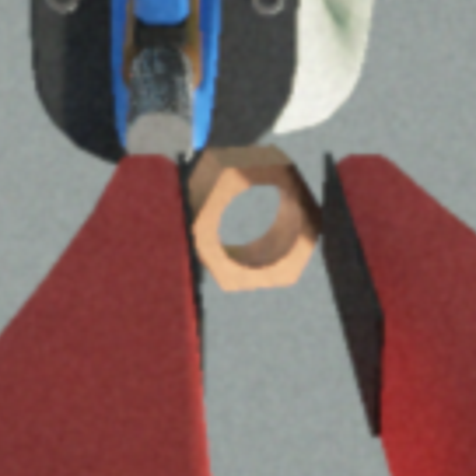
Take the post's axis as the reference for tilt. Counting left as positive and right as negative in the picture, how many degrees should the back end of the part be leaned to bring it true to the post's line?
16°
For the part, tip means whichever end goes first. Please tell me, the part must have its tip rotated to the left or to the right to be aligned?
To the right.
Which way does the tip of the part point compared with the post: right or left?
Left
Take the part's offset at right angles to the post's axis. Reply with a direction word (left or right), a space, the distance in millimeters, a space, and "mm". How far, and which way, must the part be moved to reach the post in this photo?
left 6.3 mm
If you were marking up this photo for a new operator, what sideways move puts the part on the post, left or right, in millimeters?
Left, 6.3 mm
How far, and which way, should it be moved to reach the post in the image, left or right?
6.3 mm left
